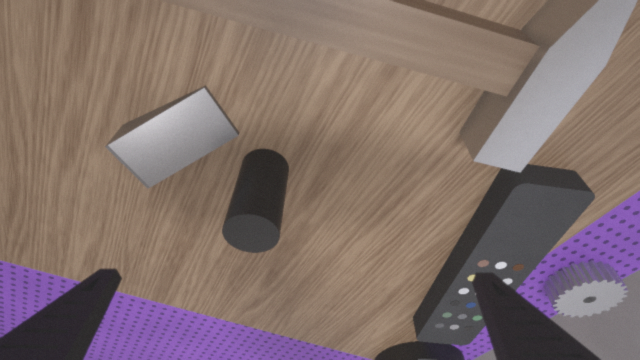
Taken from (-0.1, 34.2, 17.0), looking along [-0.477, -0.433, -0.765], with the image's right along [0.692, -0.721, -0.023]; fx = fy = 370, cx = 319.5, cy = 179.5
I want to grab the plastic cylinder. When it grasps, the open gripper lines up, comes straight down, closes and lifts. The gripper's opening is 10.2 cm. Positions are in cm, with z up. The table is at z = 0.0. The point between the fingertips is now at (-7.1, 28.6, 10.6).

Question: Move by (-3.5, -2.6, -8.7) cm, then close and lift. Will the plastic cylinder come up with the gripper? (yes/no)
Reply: yes
